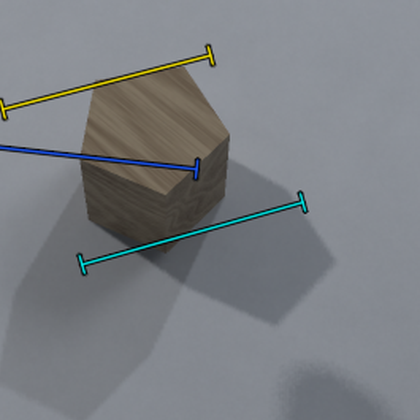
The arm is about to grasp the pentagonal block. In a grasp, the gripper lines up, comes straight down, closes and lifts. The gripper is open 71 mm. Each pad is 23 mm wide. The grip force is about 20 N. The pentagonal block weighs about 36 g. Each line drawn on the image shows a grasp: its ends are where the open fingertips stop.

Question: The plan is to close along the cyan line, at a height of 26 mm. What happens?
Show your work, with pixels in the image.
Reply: Open fingertips: [82, 264] and [302, 202]
Way in: clear.
The fingers overlap it by 15 mm from their tips.
They only catch its edge, so the first finger pushes it aside.
Answer: A finger catches its edge, and pushes it aside.
